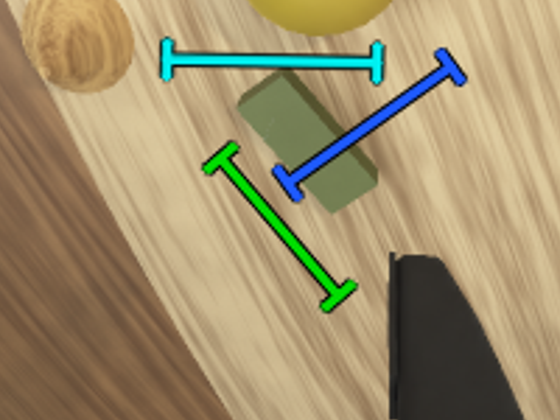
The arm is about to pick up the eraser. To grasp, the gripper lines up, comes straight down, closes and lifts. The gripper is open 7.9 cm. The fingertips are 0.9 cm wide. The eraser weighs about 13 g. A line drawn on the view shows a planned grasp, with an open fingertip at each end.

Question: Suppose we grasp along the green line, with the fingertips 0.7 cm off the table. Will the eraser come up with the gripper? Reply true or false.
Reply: false
